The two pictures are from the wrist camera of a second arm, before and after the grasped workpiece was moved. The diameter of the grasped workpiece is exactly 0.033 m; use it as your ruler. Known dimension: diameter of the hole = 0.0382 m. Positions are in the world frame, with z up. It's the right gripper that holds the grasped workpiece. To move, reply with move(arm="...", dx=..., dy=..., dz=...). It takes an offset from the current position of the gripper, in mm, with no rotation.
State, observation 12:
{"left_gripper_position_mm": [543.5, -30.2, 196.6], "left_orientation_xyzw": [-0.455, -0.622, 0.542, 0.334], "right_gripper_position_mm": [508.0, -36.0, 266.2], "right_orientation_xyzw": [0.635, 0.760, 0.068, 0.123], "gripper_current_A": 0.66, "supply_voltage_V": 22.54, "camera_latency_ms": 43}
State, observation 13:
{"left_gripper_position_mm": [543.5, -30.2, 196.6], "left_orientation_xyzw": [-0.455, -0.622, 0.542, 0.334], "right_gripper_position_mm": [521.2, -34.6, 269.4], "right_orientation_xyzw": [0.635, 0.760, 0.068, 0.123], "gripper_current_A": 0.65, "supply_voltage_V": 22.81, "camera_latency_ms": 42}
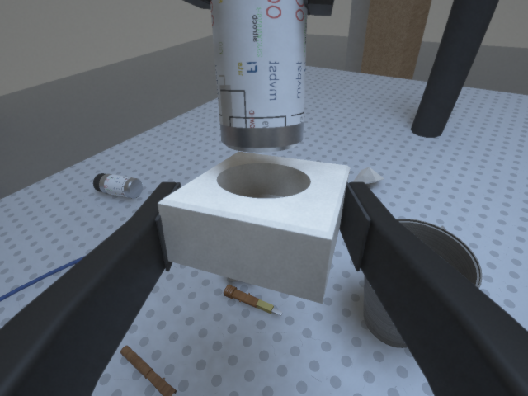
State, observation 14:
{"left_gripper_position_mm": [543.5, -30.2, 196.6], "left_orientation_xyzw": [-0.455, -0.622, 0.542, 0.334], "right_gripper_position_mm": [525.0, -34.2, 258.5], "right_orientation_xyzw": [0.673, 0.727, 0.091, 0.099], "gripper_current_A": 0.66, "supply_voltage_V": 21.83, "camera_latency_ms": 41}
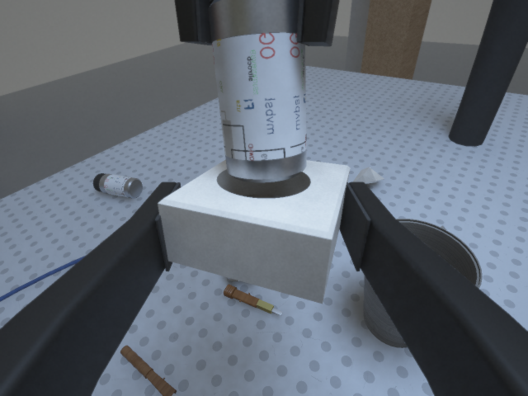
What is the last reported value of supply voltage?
21.83 V
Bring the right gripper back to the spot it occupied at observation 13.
move(arm="right", dx=-3.8, dy=-0.4, dz=10.9)
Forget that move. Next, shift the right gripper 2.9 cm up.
move(arm="right", dx=0.0, dy=0.0, dz=29.0)
